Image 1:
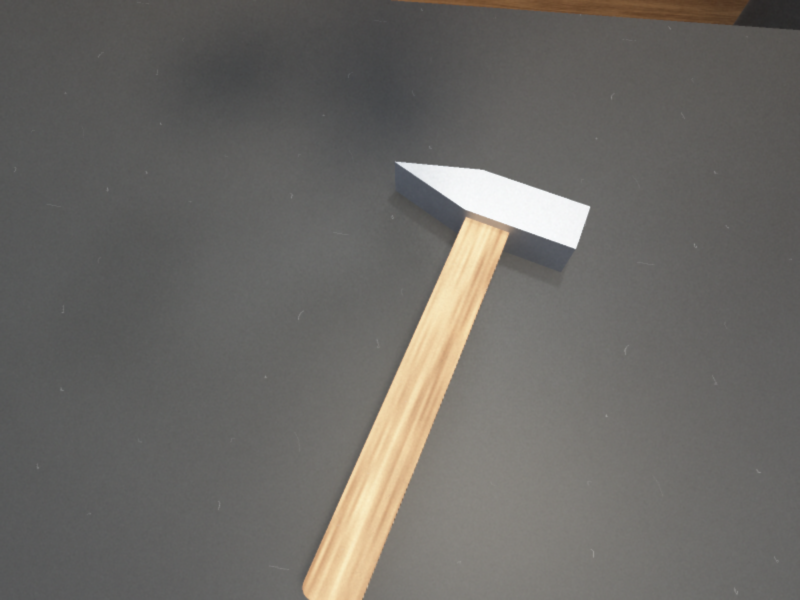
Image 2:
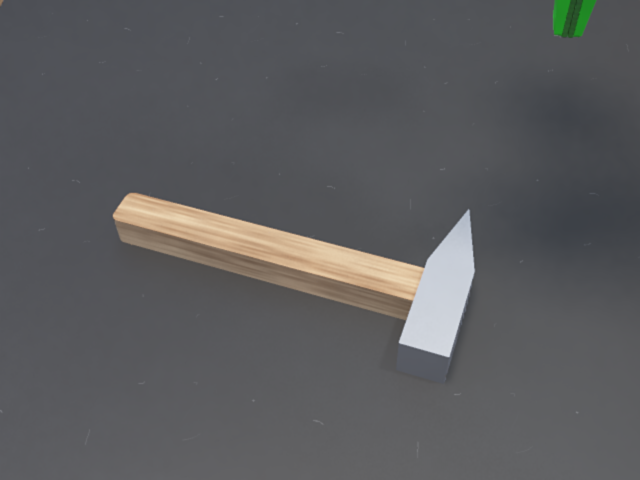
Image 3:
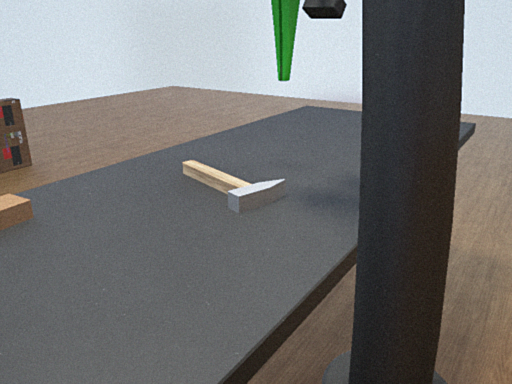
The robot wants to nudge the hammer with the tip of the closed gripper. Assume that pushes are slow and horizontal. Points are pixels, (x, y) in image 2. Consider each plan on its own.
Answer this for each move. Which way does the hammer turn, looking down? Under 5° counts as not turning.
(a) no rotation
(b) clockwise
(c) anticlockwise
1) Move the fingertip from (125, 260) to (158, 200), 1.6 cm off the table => b
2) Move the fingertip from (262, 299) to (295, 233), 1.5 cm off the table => b
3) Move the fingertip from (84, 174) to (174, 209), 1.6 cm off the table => a
